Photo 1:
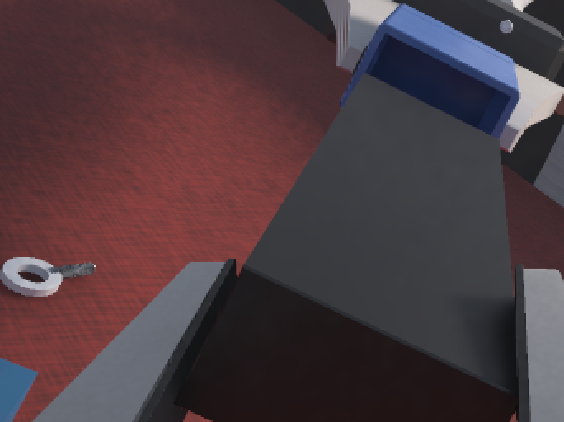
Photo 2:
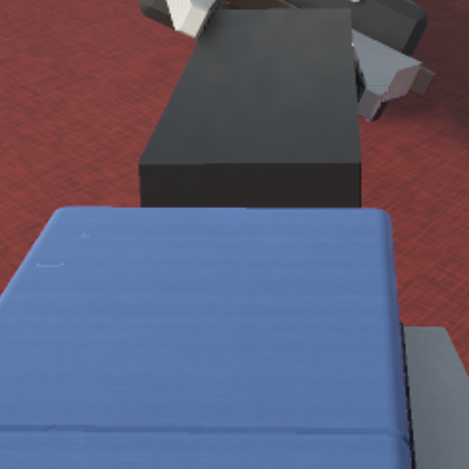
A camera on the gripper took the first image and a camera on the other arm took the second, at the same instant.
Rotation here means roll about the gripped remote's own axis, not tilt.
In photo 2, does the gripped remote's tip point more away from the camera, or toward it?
Toward
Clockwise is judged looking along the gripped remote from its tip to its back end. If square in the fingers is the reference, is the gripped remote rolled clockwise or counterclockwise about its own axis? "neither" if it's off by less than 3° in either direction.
Counterclockwise
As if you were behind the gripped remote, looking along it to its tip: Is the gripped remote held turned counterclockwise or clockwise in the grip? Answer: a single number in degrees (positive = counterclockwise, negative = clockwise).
-26
